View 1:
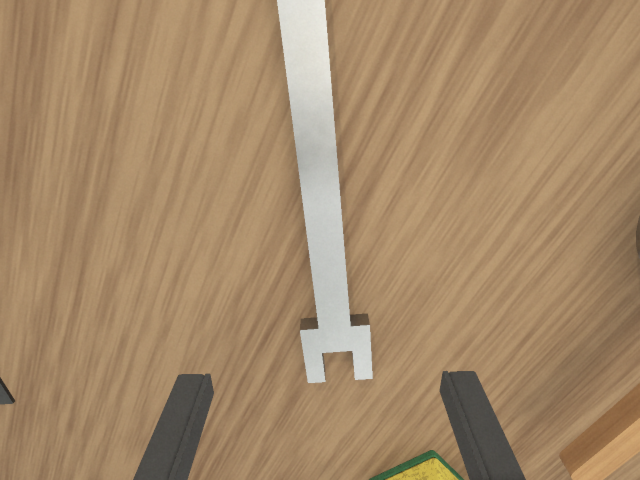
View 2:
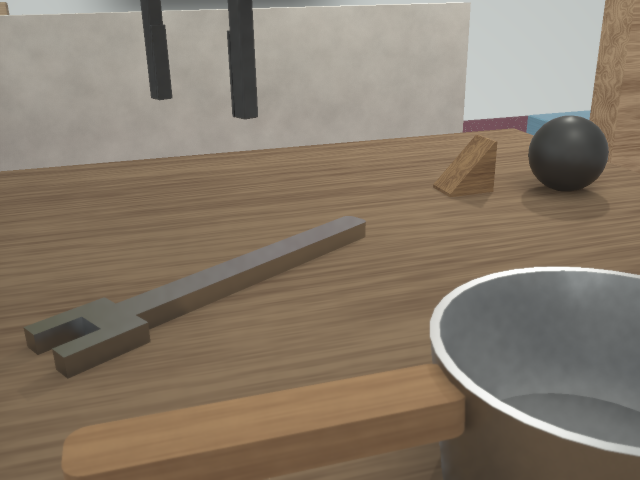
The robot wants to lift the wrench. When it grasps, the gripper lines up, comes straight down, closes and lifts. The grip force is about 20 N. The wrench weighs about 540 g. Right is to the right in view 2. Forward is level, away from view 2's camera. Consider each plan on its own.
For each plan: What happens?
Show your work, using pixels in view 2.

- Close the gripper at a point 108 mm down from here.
Open fingertips: (182, 264) and (251, 301)
Their height above the table: 7 mm
Way in: clear.
The fingers overlap it by 5 mm from their tips.
Width at the pads: 20 mm
Once gripped, the pads press on it about 5° from head-on.
Weight: about 540 g
Center of mass: (218, 281), 2 mm horizontally from the middle of where it's gripped
The pads can hold that.
Answer: It's held firmly, and lifts cleanly.

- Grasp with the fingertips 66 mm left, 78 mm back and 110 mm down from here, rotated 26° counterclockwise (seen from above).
Open fingertips: (8, 337) and (125, 365)
Their height above the table: 5 mm
Way in: clear.
The fingers overlap it by 7 mm from their tips.
Width at the pads: 48 mm
Once gripped, the pads press on it about 10° from head-on.
Weight: about 540 g
Center of mass: (218, 281), 105 mm horizontally from the middle of where it's gripped
That's more twist than the pads can resist.
Answer: It swings in the fingers, since they grip too far from its center of mass.

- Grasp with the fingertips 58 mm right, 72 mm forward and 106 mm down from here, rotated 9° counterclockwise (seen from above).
Open fingertips: (270, 224) and (351, 247)
Their height above the table: 8 mm
Way in: clear.
The fingers overlap it by 4 mm from their tips.
Width at the pads: 20 mm
Once gripped, the pads press on it head-on.
Weight: about 540 g
Center of mass: (218, 281), 91 mm horizontally from the middle of where it's gripped
That's more twist than the pads can resist.
Answer: It swings in the fingers, since they grip too far from its center of mass.
